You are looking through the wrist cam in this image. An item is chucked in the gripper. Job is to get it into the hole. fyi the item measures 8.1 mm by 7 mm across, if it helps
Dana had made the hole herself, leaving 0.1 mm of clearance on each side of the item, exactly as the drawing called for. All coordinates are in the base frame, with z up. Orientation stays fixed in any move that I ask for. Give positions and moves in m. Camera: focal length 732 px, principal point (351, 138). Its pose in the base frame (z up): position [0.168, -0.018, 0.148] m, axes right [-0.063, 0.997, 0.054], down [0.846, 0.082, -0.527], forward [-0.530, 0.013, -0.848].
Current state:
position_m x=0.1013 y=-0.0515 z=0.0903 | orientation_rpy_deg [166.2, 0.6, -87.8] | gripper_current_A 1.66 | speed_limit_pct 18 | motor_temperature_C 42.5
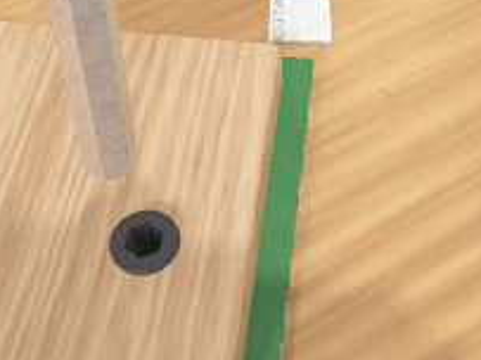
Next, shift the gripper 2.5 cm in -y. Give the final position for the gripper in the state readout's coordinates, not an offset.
x=0.1013 y=-0.0765 z=0.0903
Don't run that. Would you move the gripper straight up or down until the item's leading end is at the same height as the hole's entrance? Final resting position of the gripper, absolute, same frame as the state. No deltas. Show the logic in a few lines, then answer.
Now at x=0.1013 y=-0.0515 z=0.0903
Move by x=0.0000 y=0.0000 z=-0.0432
x: 0.1013 + 0.0000 = 0.1013
y: -0.0515 + 0.0000 = -0.0515
z: 0.0903 - 0.0432 = 0.0471
Answer: x=0.1013 y=-0.0515 z=0.0471
